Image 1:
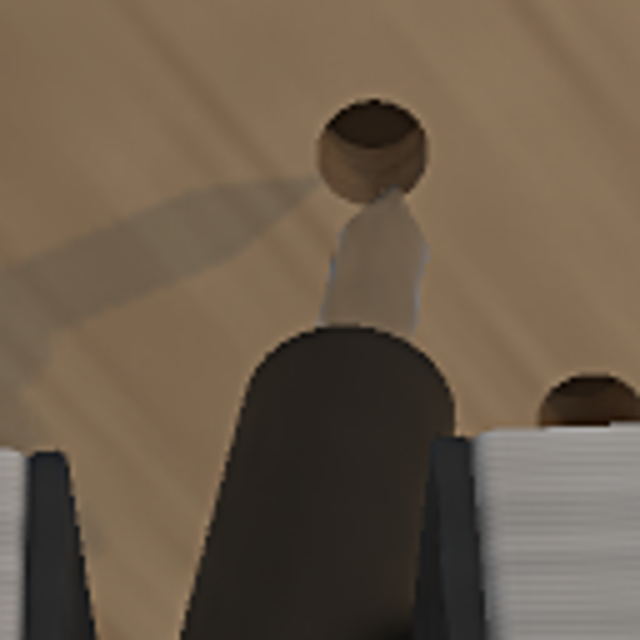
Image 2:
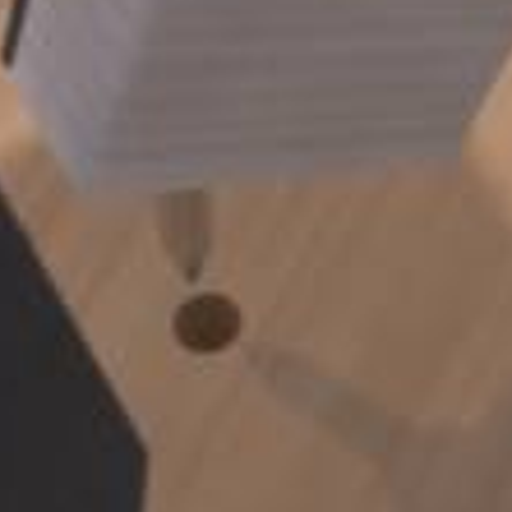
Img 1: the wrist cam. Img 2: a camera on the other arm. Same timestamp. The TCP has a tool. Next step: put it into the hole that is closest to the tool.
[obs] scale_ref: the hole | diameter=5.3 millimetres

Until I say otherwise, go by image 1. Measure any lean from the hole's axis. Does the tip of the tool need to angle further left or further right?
Further left
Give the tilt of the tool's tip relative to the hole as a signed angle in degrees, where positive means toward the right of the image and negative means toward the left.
+4.7°
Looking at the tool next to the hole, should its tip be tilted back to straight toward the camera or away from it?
Its tip should be tilted back away from the camera.
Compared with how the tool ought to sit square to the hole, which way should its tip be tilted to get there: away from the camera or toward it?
Away from the camera
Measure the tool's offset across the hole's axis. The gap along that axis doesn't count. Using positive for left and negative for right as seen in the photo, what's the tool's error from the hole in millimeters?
-1 mm
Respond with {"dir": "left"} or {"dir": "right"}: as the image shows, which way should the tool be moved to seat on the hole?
{"dir": "left"}
